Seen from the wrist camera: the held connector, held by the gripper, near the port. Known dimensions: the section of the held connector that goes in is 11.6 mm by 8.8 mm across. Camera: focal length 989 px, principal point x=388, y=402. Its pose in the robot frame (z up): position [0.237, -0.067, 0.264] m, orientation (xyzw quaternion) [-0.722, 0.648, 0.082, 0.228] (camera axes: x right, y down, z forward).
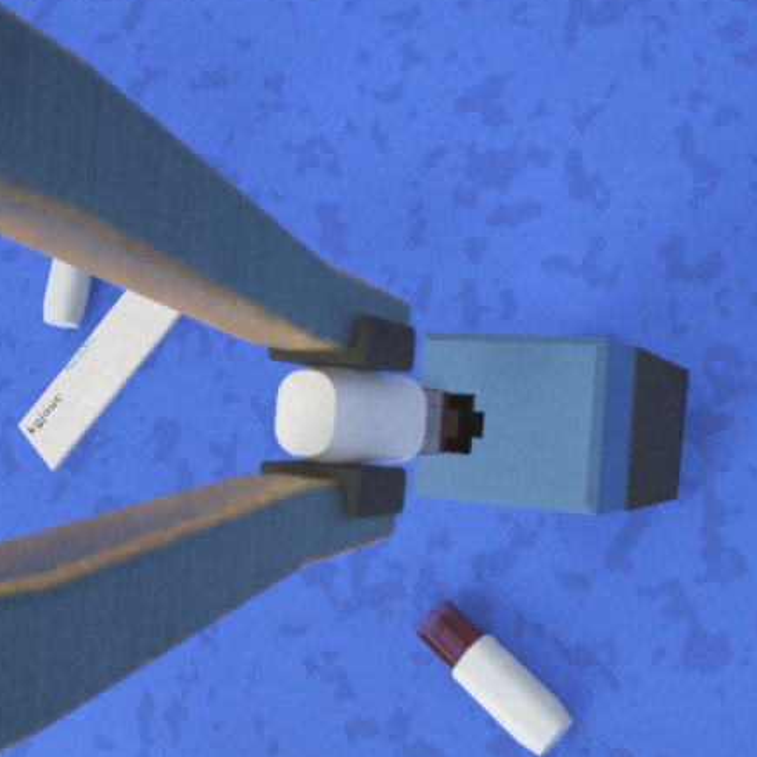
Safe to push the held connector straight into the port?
Yes. It's lined up and straight, so guide it straight in.

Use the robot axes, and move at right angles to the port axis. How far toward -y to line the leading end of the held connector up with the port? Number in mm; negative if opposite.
0

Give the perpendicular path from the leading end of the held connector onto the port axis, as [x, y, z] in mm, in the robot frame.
[0.0, -0.1, 0.0]

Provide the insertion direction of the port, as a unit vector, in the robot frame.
[0.18, 0.00, -0.98]
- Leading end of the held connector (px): x=430, y=421
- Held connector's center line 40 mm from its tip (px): x=323, y=414
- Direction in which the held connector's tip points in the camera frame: [0.43, 0.04, 0.90]
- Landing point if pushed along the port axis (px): x=456, y=423
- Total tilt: 0°
